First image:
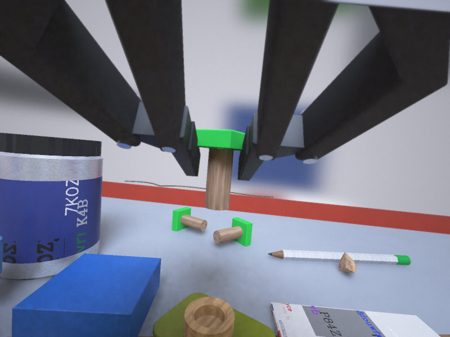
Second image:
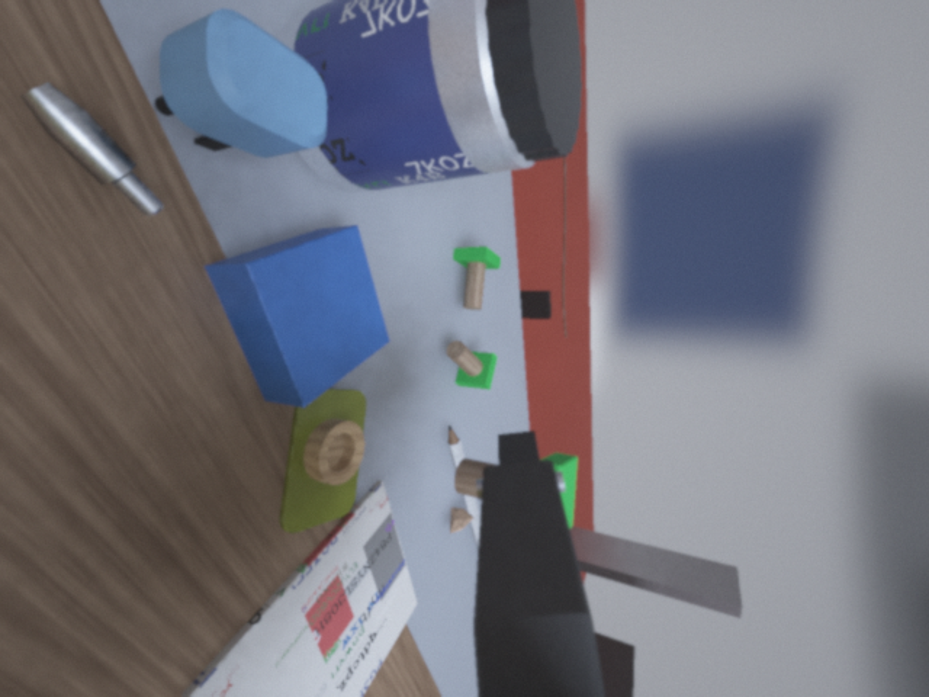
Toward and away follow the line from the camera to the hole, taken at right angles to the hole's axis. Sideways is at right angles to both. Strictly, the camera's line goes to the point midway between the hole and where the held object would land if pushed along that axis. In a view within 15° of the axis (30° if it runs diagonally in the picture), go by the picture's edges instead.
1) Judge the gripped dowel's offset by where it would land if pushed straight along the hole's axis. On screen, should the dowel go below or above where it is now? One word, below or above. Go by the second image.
below

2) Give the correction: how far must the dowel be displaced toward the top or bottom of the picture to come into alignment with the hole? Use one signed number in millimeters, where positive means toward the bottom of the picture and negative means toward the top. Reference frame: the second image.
+1.2 mm

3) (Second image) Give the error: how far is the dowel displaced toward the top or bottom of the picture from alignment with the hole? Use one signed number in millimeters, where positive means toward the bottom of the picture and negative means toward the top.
-1.2 mm
